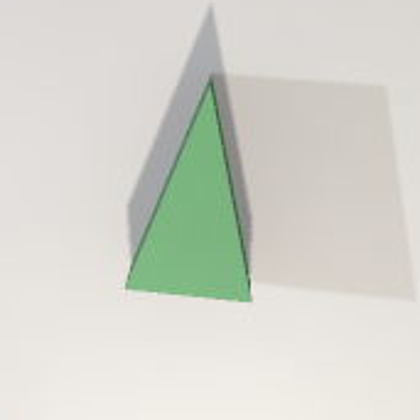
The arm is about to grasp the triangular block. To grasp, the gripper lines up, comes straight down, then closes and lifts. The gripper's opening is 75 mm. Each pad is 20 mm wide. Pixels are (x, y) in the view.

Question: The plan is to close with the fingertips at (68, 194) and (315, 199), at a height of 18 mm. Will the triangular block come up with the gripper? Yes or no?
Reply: Yes
